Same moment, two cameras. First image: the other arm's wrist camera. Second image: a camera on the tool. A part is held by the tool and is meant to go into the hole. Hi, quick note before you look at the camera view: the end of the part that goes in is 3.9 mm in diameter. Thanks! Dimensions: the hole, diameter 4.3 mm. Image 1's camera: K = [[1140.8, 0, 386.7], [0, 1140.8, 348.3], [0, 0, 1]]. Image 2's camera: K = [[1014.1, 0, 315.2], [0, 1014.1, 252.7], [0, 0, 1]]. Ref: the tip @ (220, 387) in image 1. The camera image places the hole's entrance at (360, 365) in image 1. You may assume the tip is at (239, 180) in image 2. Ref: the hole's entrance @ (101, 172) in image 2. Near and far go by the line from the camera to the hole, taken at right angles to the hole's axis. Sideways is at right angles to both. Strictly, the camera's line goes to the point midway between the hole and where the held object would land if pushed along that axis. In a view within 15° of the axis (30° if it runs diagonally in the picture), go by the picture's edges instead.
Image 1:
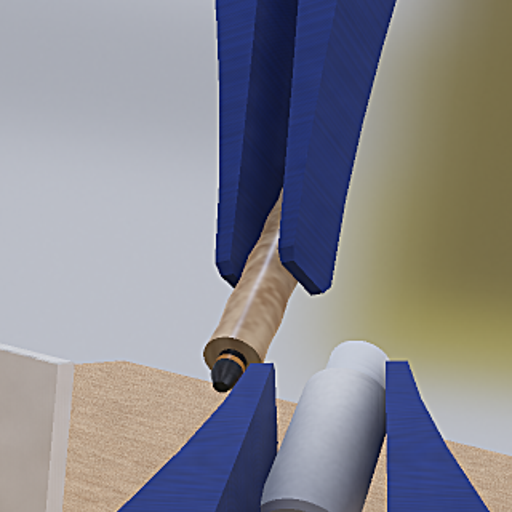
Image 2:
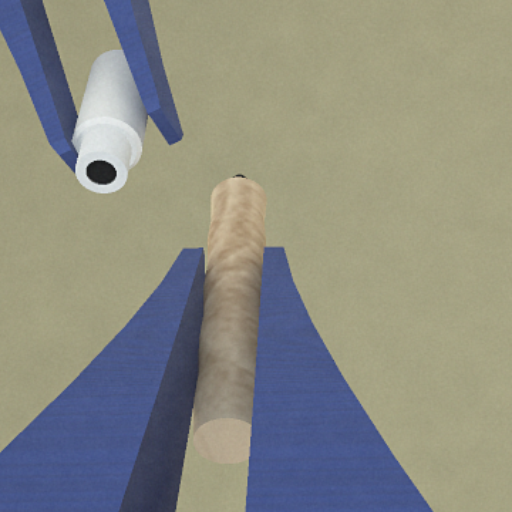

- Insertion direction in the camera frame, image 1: [-0.21, 0.62, -0.76]
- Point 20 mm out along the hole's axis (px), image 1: (394, 272)
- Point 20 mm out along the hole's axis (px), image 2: (82, 259)
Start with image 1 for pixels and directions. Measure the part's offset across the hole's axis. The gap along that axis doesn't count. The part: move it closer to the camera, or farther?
Closer
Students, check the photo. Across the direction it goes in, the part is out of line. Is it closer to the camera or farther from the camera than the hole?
Farther
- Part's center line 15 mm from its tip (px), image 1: (253, 314)
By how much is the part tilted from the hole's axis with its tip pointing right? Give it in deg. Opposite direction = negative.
1.4
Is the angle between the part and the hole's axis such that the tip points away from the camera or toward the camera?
Away
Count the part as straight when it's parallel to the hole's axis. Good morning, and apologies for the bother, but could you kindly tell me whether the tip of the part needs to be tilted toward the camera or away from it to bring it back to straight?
Toward
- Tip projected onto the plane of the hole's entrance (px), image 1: (217, 394)
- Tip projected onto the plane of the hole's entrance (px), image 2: (240, 174)
